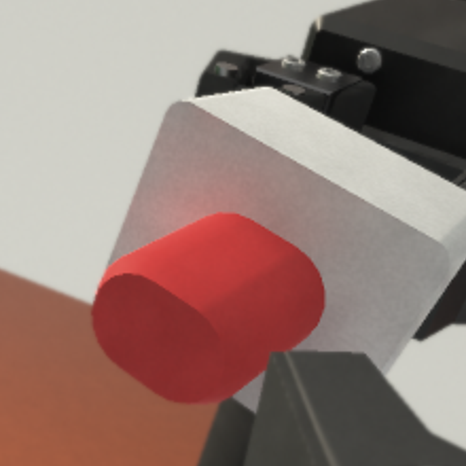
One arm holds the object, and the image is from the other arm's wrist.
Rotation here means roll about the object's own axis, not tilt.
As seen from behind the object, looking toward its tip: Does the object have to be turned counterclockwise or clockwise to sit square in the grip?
clockwise
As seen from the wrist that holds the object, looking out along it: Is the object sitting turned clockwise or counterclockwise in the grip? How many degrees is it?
counterclockwise, 8°
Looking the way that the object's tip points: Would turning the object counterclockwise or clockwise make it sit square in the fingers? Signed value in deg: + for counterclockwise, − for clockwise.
-8
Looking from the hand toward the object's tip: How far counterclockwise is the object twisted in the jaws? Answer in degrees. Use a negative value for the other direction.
+8
